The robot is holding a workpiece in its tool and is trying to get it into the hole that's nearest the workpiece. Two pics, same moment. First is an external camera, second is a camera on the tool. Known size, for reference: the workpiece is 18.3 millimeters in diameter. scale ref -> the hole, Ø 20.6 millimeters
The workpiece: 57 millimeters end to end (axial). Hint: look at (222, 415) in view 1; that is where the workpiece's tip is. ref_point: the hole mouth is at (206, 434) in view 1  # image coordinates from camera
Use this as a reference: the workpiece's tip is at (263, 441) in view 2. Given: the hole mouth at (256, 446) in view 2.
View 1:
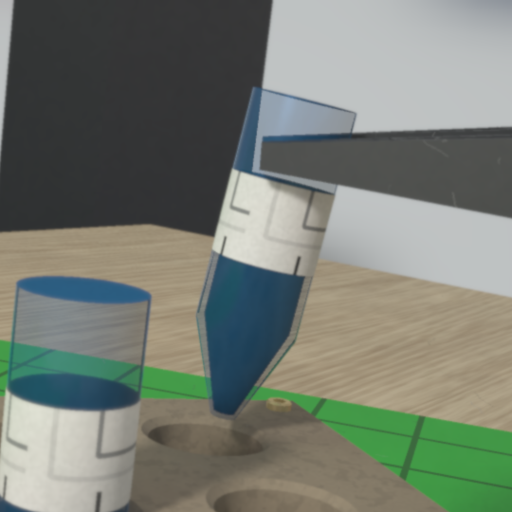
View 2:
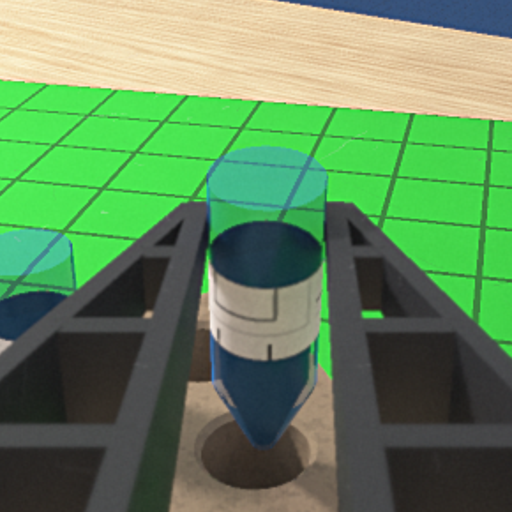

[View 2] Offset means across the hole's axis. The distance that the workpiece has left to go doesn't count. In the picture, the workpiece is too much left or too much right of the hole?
Too much right
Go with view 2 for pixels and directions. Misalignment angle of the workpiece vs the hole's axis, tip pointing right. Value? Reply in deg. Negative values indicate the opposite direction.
-1
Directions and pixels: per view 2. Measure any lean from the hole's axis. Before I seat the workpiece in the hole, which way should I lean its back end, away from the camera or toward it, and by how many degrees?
Away from the camera, by 7 degrees.
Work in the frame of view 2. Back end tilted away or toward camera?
toward
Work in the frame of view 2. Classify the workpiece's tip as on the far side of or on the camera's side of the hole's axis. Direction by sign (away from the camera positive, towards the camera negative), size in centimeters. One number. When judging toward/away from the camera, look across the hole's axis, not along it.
-0.25
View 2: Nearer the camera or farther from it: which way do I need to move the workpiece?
Farther from it.
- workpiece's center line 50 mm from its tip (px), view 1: (294, 141)
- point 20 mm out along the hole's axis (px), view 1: (219, 324)
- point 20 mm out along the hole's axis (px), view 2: (254, 357)
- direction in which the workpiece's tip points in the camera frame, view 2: [-0.03, 0.83, 0.56]
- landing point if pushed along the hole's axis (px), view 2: (263, 455)
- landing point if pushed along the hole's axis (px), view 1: (220, 433)
